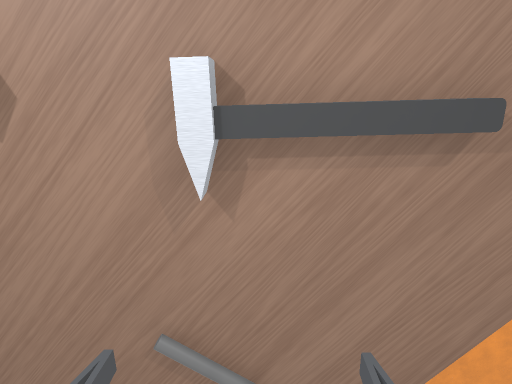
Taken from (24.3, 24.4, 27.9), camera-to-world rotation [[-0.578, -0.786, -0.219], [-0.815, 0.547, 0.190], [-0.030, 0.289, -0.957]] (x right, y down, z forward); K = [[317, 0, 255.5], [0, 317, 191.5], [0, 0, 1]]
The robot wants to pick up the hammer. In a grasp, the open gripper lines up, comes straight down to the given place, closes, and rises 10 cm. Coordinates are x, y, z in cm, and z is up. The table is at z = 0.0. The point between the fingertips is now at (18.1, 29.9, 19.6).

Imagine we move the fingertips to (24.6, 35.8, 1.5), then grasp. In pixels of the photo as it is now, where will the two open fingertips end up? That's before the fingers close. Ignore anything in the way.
(109, 173) and (201, 172)

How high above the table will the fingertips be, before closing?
1.5 cm

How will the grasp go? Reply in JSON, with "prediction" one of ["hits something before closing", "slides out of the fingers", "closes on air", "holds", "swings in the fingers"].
{"prediction": "hits something before closing"}

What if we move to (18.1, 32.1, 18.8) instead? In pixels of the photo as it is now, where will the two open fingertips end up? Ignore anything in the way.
(83, 367) and (301, 370)

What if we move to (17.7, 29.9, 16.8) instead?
(153, 313) and (346, 314)

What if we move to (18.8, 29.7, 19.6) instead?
(106, 341) and (356, 344)

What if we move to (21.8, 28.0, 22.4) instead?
(7, 304) and (393, 307)
